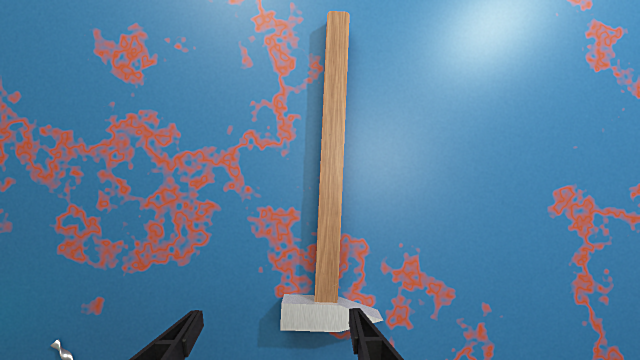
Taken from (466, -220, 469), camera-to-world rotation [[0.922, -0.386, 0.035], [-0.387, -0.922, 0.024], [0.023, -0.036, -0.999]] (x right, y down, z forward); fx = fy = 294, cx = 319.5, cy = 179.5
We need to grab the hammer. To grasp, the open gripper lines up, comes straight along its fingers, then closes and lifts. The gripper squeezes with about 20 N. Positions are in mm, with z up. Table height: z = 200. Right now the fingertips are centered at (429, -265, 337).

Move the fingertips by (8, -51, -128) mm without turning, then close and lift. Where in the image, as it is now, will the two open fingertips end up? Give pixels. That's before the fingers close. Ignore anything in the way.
(288, 305) and (361, 304)

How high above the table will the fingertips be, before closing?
9 mm

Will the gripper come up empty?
Yes.

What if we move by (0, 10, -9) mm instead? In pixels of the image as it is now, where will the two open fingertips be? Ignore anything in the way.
(203, 289) and (338, 288)

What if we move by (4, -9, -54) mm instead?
(247, 291) and (350, 290)
